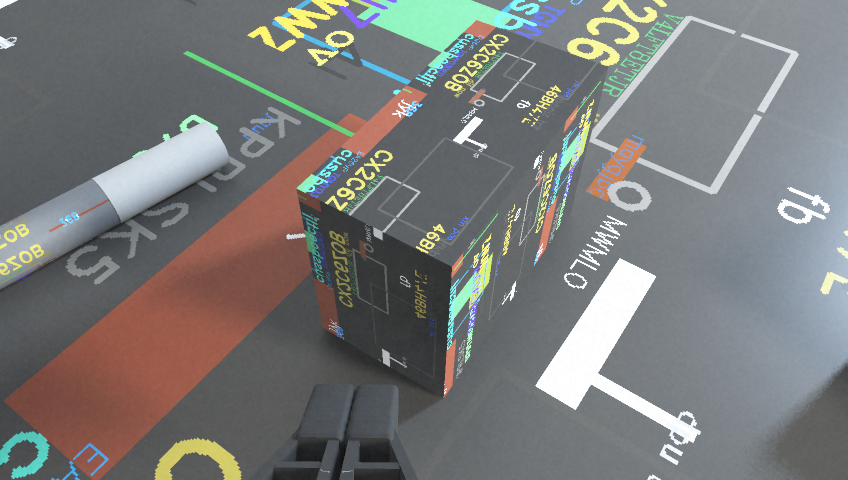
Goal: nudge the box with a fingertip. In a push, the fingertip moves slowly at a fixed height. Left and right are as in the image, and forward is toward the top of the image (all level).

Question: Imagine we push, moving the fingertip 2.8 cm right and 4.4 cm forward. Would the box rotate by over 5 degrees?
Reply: Yes.

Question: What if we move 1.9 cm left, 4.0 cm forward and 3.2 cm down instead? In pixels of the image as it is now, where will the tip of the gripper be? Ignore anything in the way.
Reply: (305, 339)

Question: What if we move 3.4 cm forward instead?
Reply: (365, 285)

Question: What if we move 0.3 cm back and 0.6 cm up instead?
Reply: (353, 425)
